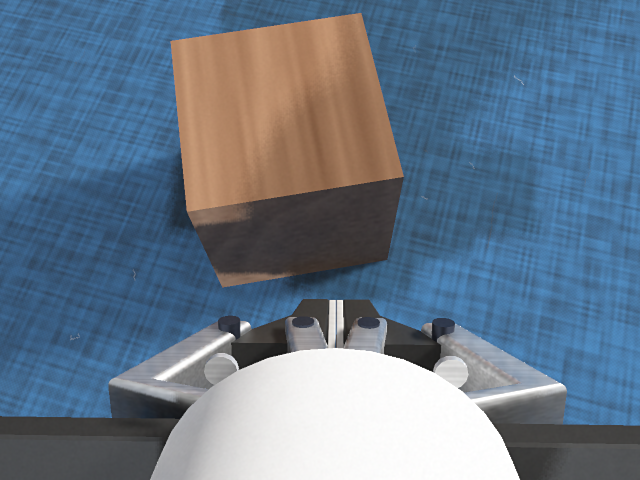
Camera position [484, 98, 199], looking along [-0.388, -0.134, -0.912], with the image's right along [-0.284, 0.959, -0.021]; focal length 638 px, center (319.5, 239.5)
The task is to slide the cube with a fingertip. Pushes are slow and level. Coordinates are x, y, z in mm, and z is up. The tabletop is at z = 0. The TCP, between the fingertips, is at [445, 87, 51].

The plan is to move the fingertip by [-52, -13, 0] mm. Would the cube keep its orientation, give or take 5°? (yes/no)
no

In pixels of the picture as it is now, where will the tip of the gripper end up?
[341, 150]

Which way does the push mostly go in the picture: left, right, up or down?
up

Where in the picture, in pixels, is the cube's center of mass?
[287, 158]

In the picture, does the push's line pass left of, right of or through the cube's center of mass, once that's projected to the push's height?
Right of it

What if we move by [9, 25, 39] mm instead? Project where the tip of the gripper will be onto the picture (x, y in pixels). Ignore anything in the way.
[464, 372]

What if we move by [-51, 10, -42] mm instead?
[408, 239]

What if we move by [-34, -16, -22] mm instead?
[314, 238]

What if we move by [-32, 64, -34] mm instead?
[577, 330]
